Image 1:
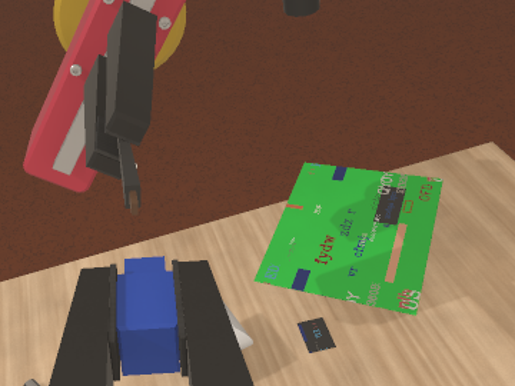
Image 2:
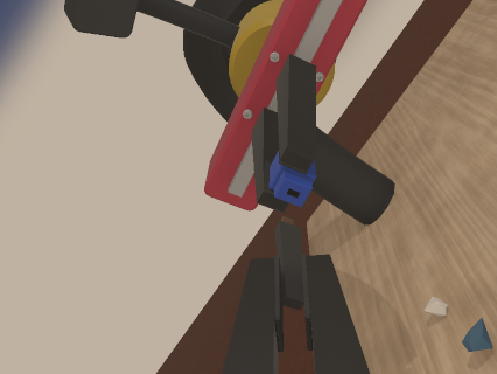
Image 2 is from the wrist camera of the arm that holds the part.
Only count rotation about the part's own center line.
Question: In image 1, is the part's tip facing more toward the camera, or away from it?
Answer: toward
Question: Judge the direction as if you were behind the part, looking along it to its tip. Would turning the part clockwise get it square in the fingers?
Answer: no
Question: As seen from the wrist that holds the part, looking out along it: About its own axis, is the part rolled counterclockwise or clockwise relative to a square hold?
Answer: clockwise
